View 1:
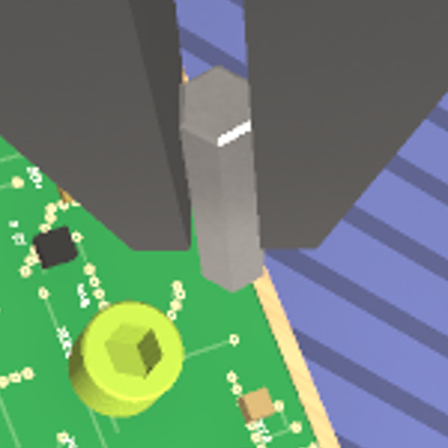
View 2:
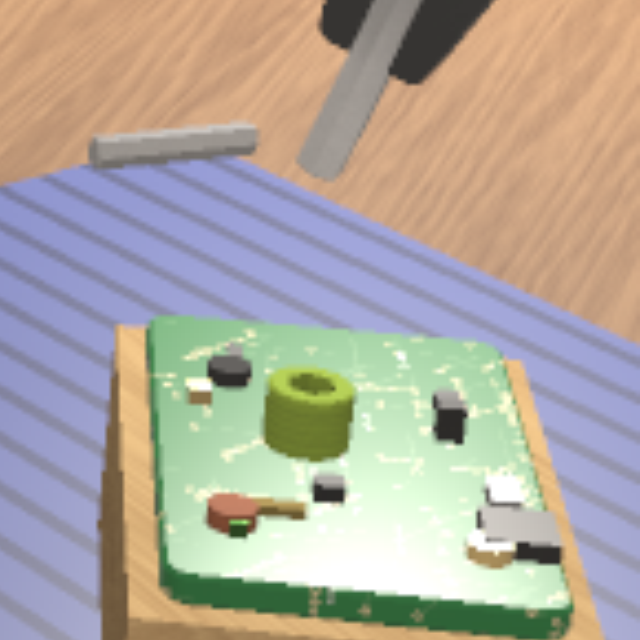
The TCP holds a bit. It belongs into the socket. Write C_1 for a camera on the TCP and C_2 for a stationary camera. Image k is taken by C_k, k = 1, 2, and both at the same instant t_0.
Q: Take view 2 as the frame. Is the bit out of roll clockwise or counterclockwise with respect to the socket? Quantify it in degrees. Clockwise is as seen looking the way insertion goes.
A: Clockwise, 23°
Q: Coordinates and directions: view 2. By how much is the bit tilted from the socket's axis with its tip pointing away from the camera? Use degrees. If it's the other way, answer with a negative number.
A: +7
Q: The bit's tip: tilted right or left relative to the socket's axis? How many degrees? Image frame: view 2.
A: Left, 17°
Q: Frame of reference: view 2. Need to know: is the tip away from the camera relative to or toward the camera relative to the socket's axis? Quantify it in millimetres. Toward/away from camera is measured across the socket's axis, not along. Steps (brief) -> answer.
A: View 2: tip at (318, 168), socket at (311, 384)
View 1: tip at (233, 260), socket at (134, 349)
Let g be the gap along the axis, d the offset away from view 2's camera, and s the offset to the right in view 2
s ≈ -2.6 mm
In view 2 it looks 32.3 mm out along the axis: 0.9 g + 0.43 d = 32.3
In view 1 it looks 1.5 mm across the axis (right is positive): 0.83 d - 0.56 s = 1.5
Solving: g = 35.9 mm, d = 0.1 mm
So: Away, 0.1 mm
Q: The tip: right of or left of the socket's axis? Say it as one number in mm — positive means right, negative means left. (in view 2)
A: -2.6
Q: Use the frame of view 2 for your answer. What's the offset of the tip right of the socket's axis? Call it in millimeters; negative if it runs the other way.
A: -2.6
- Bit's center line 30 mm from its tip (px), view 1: (221, 143)
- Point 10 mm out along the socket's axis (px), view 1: (152, 328)
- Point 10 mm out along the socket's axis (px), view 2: (318, 325)
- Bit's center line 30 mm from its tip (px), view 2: (399, 5)
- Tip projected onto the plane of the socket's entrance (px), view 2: (294, 381)
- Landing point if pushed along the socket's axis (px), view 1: (153, 346)
